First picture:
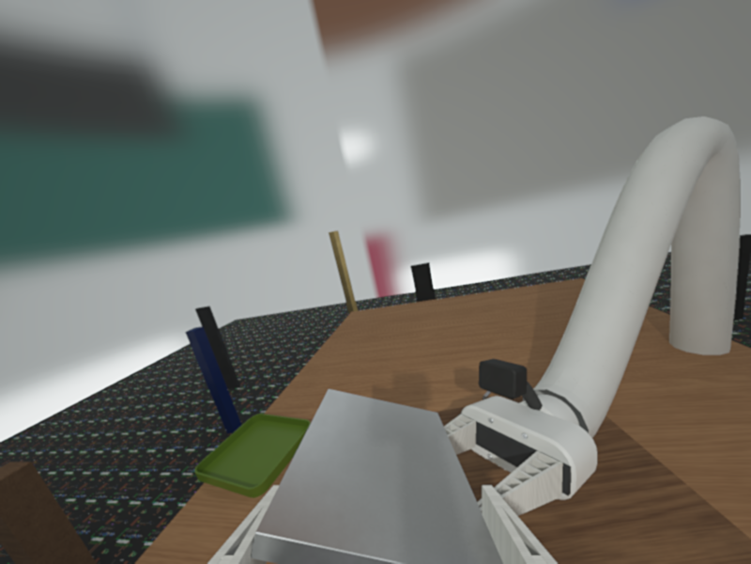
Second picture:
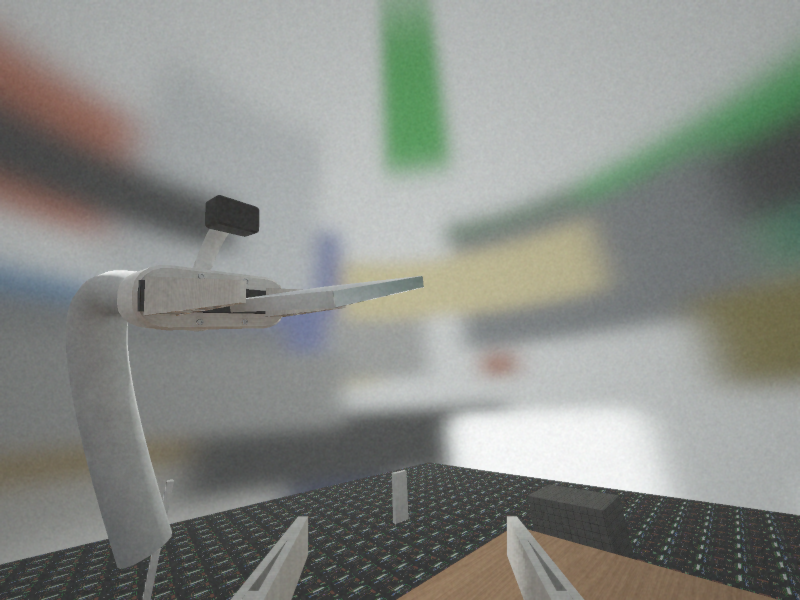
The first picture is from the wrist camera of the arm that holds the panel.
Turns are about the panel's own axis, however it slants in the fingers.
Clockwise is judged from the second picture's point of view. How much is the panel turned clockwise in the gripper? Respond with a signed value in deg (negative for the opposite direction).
-13
